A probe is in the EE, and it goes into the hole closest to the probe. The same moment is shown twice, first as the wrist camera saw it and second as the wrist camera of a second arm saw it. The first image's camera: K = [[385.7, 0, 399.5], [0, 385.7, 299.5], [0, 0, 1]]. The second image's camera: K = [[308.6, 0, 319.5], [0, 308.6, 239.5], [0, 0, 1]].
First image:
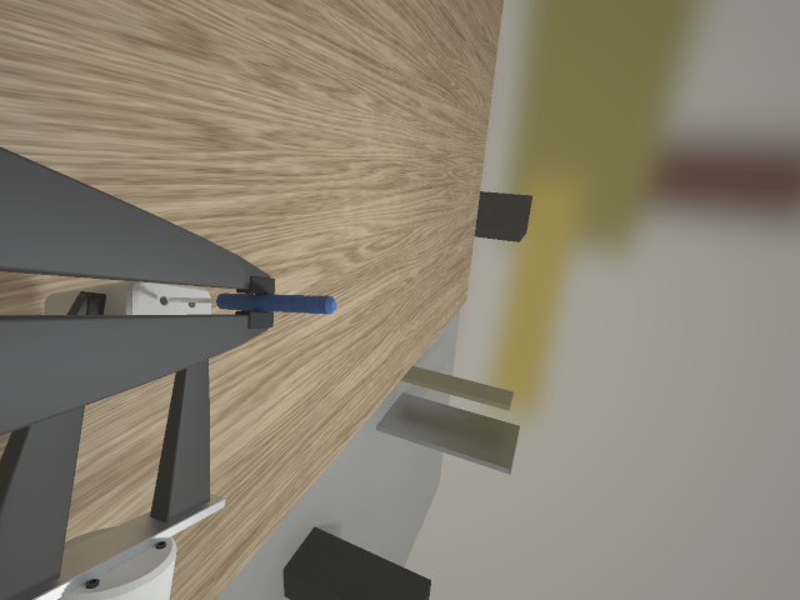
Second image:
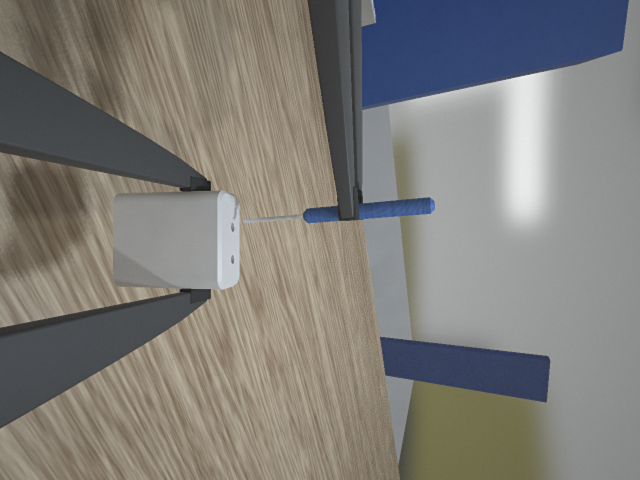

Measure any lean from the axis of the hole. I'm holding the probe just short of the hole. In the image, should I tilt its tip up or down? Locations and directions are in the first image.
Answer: Down
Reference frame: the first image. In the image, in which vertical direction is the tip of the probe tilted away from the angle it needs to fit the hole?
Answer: Up
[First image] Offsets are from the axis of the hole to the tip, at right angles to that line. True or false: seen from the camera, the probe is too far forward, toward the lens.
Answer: True
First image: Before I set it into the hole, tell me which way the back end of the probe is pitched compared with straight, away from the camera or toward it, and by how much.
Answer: Toward the camera by 5°
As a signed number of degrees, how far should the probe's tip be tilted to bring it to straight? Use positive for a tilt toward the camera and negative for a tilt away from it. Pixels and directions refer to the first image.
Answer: +5°
